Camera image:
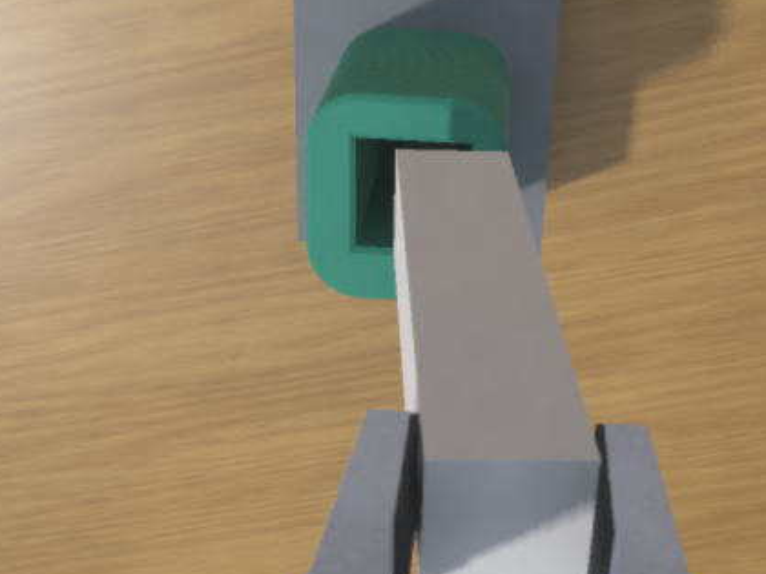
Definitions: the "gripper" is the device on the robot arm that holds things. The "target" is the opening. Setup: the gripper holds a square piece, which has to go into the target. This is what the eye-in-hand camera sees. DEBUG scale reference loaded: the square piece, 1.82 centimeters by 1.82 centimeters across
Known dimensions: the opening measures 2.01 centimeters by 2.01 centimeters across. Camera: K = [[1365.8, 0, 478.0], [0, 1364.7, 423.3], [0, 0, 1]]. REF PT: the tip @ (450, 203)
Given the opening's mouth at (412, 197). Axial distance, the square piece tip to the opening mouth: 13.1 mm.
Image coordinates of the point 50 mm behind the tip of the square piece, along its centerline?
(474, 340)
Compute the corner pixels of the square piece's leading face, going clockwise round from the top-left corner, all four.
(396, 149), (508, 151), (501, 255), (394, 253)
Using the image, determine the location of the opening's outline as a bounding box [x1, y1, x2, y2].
[354, 138, 472, 254]
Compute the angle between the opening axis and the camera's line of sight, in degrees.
20.6 degrees
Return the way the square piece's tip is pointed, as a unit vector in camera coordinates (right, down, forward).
[-0.08, -0.50, 0.86]
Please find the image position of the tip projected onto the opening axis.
(406, 225)
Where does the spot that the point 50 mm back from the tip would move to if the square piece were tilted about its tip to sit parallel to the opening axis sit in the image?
(431, 335)
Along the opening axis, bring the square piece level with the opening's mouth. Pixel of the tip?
(454, 177)
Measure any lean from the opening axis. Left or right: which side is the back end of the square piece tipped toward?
Right
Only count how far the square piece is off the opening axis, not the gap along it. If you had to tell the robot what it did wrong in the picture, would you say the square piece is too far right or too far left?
I'd say it's too far right.
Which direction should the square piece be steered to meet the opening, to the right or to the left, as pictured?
It should be steered to the left.
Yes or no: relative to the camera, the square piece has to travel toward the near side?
No
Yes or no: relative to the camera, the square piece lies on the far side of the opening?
No
